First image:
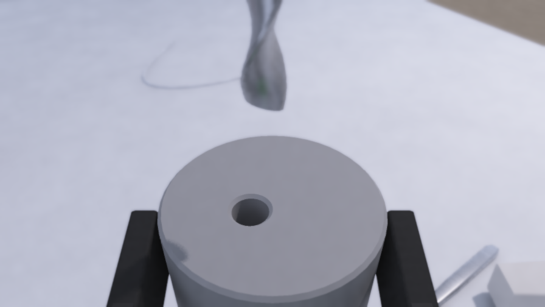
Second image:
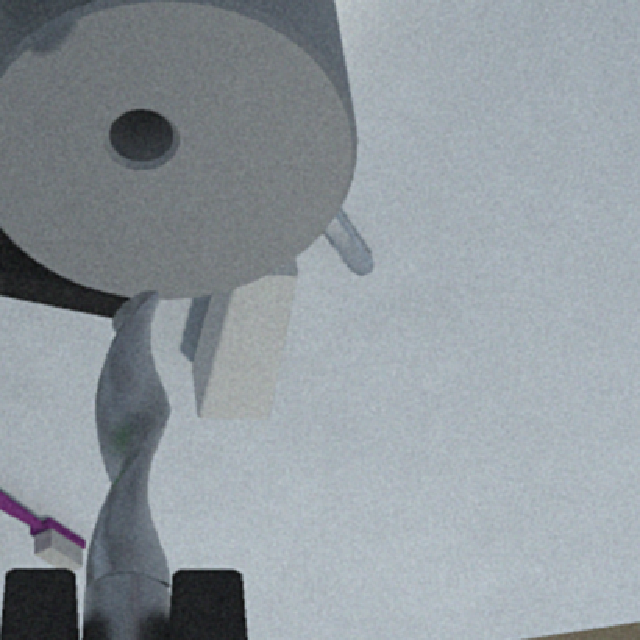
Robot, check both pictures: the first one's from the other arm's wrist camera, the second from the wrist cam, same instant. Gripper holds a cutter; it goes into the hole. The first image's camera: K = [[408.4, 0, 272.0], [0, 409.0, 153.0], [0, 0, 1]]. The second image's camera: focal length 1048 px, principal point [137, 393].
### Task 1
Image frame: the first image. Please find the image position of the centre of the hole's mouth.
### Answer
[250, 209]

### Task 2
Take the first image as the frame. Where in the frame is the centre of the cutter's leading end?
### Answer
[264, 103]

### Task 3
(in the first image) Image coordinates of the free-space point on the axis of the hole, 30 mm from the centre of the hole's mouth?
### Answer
[245, 108]

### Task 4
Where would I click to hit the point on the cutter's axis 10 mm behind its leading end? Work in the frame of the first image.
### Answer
[263, 58]

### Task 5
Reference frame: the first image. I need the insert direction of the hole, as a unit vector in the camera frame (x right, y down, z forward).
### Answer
[0.00, 0.79, 0.61]

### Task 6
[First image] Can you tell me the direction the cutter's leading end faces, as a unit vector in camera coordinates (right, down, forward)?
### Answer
[0.00, 0.79, 0.61]

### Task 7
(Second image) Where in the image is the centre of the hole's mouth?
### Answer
[141, 140]

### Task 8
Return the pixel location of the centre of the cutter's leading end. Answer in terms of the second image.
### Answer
[135, 311]

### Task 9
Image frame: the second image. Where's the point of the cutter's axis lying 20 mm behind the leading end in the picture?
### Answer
[132, 431]

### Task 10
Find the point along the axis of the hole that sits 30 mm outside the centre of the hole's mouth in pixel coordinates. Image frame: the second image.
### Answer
[137, 284]

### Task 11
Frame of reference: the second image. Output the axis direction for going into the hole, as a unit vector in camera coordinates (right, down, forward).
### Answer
[0.02, -0.78, 0.62]

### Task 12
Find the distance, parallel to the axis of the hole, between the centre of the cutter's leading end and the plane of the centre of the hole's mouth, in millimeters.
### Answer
31 mm

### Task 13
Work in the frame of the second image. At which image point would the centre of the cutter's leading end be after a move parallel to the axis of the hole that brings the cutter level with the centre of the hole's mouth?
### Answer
[140, 160]

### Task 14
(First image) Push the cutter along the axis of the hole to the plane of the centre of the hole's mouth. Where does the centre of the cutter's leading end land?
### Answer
[265, 209]

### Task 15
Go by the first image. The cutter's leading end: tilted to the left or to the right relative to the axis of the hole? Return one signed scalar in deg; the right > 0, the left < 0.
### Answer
0
